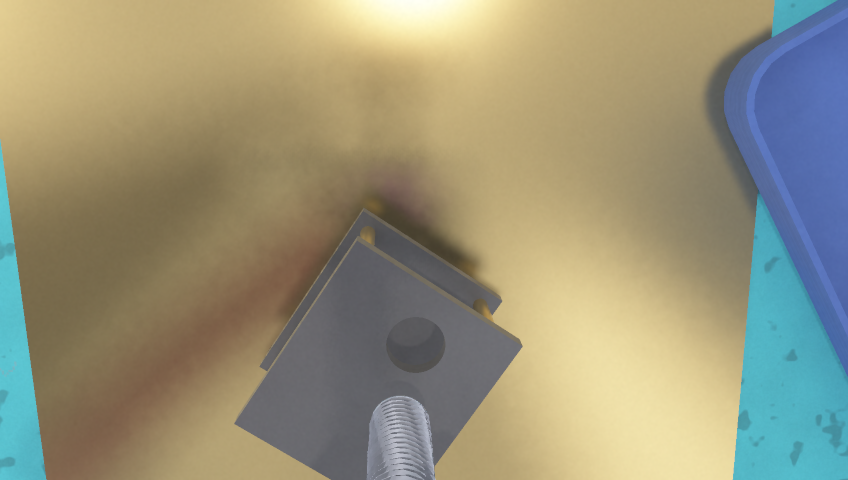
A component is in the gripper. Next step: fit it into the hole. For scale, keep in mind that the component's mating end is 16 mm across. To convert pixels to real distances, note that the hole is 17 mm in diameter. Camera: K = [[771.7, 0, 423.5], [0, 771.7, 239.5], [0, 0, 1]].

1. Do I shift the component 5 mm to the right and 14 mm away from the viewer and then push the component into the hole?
Not yet. That move goes the wrong way. Shift the component 5 mm to the right and 14 mm toward the viewer. Then guide it straight in.
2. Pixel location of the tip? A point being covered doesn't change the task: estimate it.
(399, 421)
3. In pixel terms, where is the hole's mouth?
(415, 345)
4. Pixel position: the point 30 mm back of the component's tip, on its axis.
(400, 478)
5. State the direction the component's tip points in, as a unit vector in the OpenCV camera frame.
[-0.04, -0.19, 0.98]
